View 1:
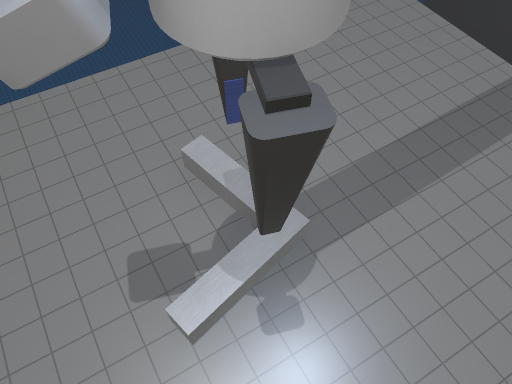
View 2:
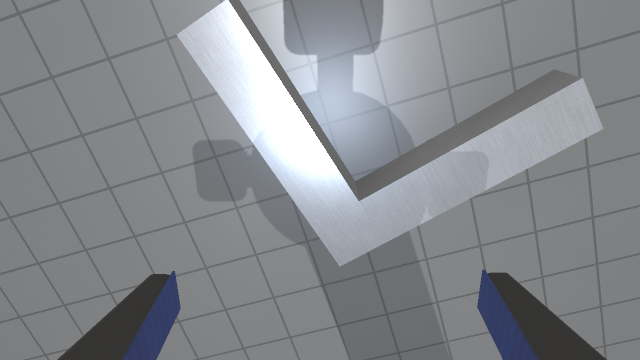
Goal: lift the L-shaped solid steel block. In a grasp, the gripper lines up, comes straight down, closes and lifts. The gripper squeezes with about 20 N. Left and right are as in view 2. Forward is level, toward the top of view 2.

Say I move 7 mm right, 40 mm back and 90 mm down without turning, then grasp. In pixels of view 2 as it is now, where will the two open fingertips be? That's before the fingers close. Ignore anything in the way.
(262, 247) and (420, 246)

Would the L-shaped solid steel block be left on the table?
Yes.
